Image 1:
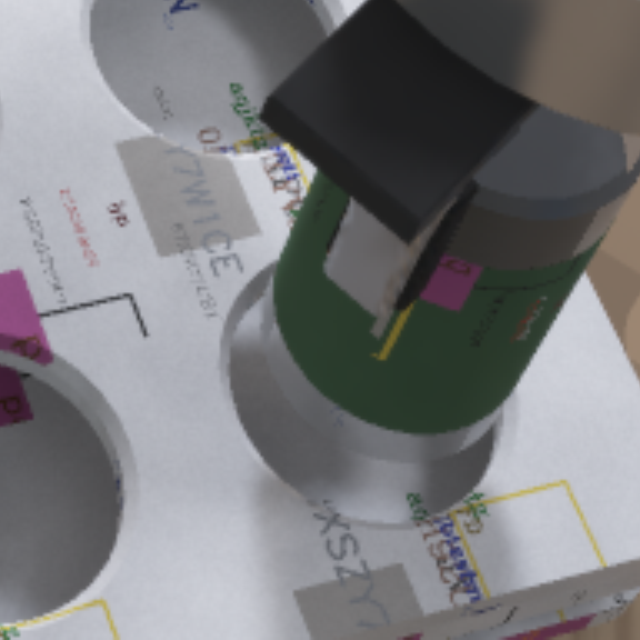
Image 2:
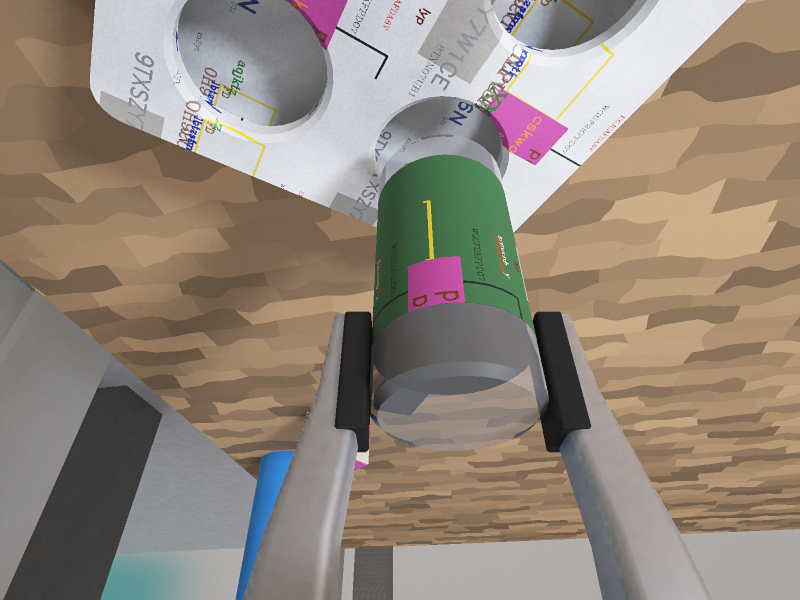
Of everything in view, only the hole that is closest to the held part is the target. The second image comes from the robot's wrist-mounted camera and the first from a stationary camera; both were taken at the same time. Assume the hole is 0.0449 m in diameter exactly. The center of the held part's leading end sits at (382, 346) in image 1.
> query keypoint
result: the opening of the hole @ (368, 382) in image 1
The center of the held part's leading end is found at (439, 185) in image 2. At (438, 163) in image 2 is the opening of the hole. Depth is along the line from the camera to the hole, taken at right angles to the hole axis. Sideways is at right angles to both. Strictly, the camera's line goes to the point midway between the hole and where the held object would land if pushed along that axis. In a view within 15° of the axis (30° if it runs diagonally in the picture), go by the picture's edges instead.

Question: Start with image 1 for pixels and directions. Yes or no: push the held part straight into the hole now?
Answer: Yes. It's lined up and straight, so slide it straight in.
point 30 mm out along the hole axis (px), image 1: (411, 299)
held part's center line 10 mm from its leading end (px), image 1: (396, 318)
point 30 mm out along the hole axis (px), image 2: (443, 220)
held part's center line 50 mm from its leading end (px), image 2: (448, 301)
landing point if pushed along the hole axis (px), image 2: (437, 162)
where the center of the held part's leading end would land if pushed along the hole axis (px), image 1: (364, 381)
